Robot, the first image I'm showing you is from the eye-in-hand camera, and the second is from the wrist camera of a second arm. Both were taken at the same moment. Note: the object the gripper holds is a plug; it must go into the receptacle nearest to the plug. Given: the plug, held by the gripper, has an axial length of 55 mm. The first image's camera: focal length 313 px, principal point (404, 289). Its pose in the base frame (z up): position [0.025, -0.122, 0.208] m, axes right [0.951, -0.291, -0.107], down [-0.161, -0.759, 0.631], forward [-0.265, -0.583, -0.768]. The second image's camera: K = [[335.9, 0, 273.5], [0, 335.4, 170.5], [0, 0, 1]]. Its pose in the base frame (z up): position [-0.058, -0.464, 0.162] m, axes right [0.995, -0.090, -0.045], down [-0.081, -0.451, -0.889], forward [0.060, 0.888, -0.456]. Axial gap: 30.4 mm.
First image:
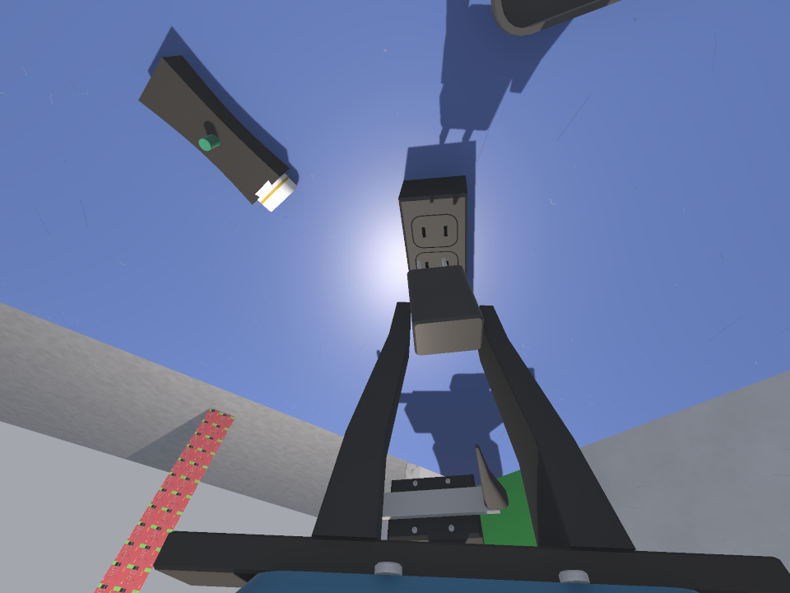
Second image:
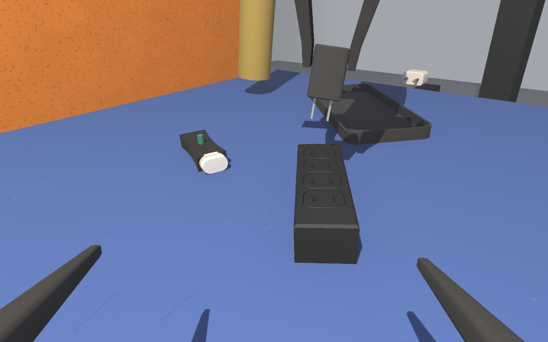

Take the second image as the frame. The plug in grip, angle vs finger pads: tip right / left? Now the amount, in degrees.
4° left
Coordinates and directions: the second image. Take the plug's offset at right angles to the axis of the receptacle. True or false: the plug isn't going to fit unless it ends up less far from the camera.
False
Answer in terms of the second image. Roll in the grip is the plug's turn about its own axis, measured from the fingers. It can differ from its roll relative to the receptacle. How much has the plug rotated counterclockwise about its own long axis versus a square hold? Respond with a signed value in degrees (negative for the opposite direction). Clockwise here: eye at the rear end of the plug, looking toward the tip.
7
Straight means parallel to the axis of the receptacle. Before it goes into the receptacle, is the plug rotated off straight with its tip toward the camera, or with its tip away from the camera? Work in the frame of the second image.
It's rotated with its tip toward the camera.
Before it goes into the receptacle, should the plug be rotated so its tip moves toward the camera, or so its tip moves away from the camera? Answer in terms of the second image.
It should be rotated so its tip moves away from the camera.
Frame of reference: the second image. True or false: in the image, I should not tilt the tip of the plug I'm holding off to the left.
True
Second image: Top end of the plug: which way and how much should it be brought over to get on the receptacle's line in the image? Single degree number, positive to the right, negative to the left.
-9°
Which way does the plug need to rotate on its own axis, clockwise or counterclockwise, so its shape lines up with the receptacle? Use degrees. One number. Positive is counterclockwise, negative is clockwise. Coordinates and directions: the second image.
2
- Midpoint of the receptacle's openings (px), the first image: (434, 231)
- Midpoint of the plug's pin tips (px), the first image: (431, 264)
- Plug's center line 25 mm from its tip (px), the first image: (437, 291)
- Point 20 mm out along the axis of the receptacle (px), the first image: (433, 250)
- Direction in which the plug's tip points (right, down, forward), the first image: [-0.04, -0.55, 0.84]
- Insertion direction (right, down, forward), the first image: [0.11, -0.63, 0.77]
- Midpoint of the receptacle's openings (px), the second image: (319, 152)
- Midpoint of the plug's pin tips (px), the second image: (319, 119)
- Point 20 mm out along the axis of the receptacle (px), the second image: (320, 130)
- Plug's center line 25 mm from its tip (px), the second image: (325, 87)
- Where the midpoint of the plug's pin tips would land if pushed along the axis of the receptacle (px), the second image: (318, 153)
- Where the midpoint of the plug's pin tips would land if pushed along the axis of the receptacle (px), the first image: (433, 235)
